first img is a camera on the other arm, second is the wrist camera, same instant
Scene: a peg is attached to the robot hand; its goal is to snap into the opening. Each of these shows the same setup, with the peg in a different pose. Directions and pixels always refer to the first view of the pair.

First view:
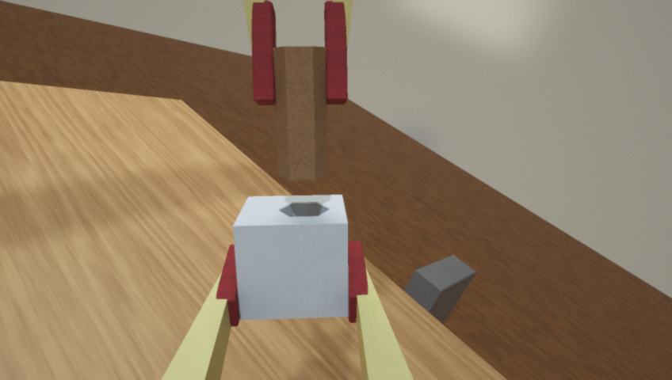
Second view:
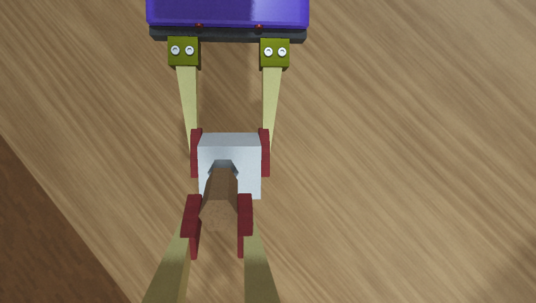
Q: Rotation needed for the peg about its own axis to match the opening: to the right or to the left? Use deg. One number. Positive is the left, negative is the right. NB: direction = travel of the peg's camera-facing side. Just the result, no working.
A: 0
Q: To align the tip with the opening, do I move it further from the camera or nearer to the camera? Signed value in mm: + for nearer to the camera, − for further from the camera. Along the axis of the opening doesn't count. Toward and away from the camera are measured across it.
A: 0.0
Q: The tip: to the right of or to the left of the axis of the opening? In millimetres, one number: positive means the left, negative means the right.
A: 0.0
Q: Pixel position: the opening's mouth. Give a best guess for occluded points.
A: x=304, y=208
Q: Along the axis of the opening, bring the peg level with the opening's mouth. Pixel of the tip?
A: x=304, y=208
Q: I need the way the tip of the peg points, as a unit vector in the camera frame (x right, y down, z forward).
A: [0.01, 0.96, 0.27]

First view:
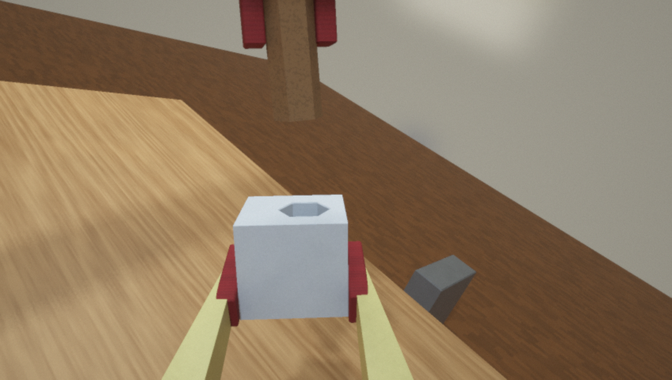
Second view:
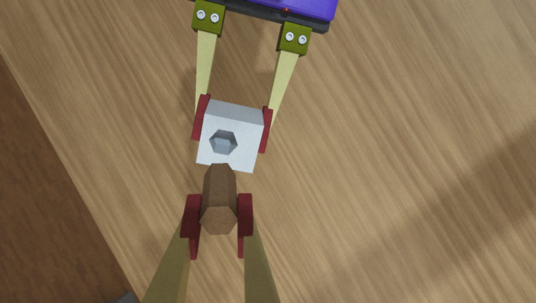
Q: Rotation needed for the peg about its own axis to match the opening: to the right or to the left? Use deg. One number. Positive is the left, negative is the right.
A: 12
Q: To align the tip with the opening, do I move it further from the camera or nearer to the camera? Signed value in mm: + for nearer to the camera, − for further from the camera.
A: 6.2
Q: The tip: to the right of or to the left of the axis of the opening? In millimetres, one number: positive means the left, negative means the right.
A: 1.0
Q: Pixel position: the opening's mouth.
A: x=304, y=208
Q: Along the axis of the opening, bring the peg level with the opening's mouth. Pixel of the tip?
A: x=301, y=203
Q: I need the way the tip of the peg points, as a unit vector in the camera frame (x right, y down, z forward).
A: [0.07, 0.96, 0.27]

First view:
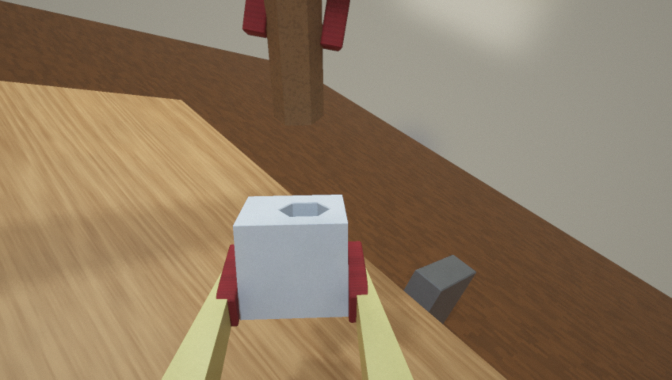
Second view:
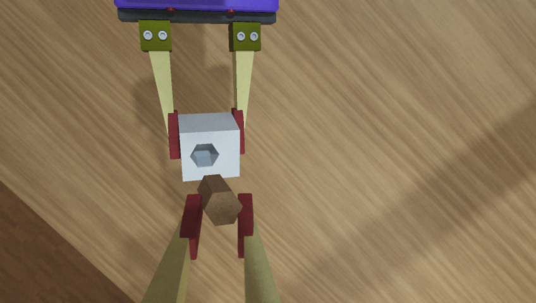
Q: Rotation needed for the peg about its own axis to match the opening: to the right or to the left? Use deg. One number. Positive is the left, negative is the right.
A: 0
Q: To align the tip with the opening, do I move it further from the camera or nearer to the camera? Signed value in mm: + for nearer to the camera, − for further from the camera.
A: 4.2
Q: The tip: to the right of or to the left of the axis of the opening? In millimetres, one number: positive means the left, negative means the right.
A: 0.8
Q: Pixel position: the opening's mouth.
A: x=304, y=208
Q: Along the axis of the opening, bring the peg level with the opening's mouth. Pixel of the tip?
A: x=301, y=205
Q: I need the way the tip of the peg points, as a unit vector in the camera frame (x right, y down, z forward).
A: [0.00, 0.83, 0.56]

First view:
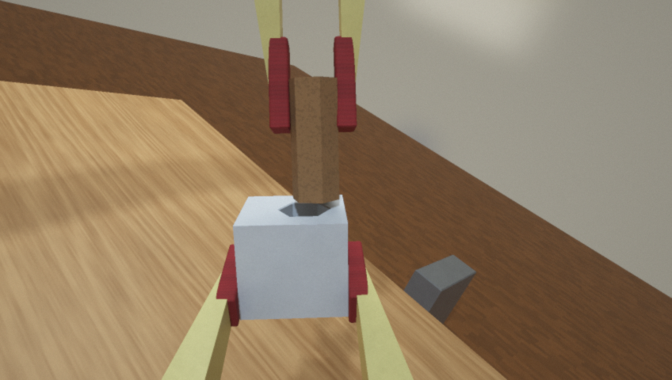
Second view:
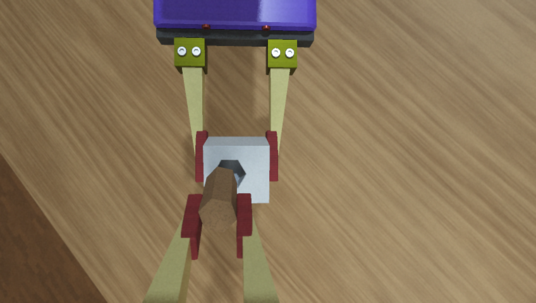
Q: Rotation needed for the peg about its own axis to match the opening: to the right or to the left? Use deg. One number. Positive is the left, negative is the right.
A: -14
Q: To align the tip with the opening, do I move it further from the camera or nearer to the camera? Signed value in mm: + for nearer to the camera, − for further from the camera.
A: 2.7
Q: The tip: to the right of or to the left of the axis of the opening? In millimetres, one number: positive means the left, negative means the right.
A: -4.0
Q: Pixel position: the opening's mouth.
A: x=304, y=208
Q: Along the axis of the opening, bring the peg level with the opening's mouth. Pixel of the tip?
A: x=316, y=206
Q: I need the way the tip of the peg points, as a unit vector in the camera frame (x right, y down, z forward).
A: [0.02, 0.98, 0.17]

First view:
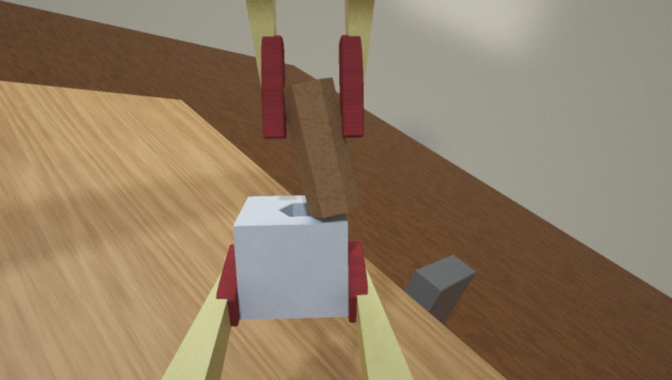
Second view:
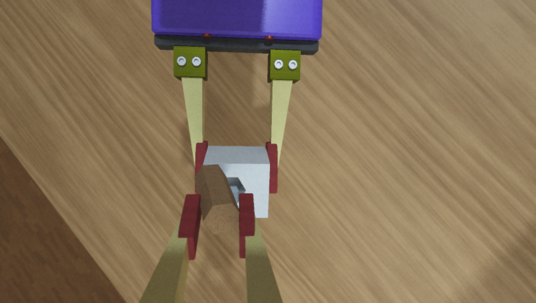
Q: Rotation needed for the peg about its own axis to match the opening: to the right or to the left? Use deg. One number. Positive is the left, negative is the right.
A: 1
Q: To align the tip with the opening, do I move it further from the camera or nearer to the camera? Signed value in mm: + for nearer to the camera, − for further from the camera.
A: -8.5
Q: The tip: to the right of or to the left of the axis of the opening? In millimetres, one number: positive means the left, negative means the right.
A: -9.9
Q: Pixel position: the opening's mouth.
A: x=304, y=208
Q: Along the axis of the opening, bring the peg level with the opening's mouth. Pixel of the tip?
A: x=334, y=216
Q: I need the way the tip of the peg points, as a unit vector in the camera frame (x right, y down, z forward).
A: [0.21, 0.96, 0.19]

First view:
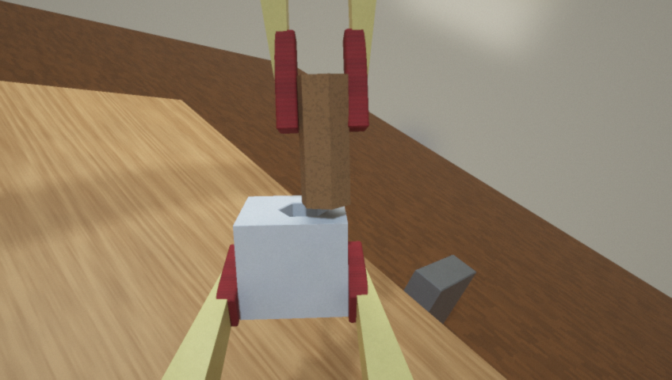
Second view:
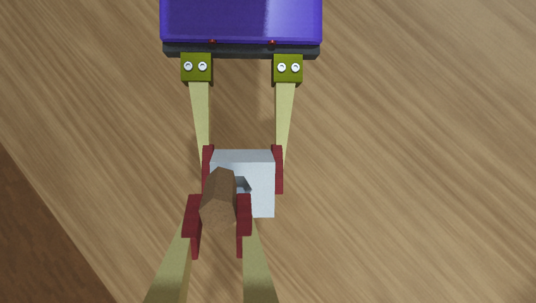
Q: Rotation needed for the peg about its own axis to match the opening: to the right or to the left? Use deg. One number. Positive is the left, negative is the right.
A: -17
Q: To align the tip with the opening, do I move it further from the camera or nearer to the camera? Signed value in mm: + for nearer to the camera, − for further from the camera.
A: -6.5
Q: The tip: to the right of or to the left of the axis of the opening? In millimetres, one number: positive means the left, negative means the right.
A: -7.1
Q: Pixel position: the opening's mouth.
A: x=304, y=208
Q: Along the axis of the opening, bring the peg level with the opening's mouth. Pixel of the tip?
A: x=325, y=214
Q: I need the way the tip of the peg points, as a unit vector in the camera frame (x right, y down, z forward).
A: [0.03, 0.98, 0.21]
